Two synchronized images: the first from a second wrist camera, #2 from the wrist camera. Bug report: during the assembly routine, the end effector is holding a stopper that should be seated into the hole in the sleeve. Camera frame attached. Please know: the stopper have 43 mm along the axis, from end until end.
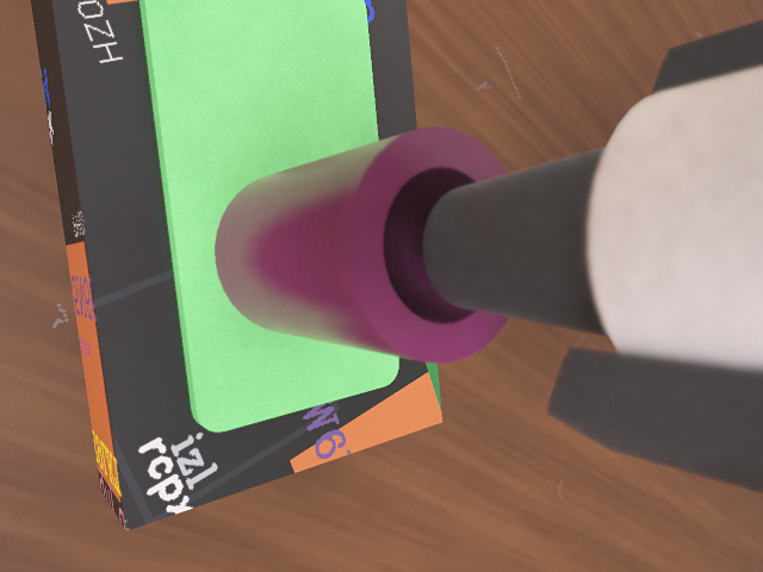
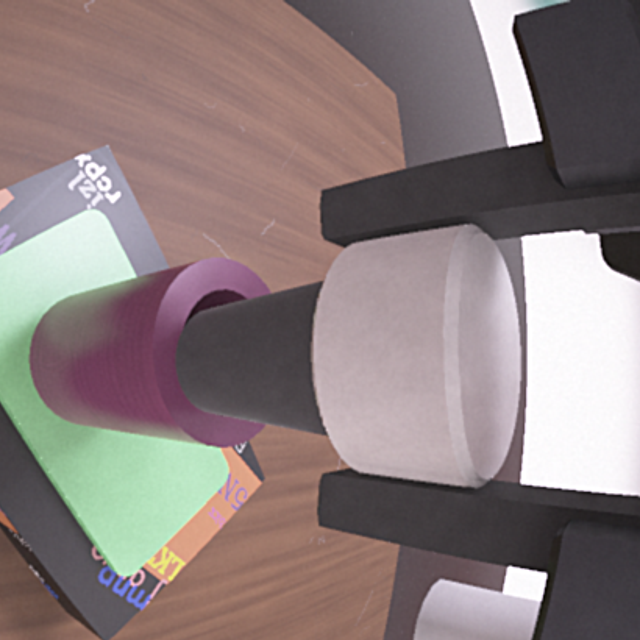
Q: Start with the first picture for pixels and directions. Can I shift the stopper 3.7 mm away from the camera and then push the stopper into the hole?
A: No. That move goes the wrong way. Shift the stopper 3.7 mm toward the camera. Then guide it straight in.
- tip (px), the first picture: (470, 247)
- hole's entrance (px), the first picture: (446, 246)
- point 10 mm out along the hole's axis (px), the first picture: (504, 243)
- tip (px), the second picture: (215, 361)
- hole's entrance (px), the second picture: (229, 352)
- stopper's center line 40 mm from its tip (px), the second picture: (471, 356)
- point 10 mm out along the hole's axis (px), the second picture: (277, 350)
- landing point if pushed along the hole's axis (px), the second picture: (213, 361)
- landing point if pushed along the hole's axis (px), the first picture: (467, 247)
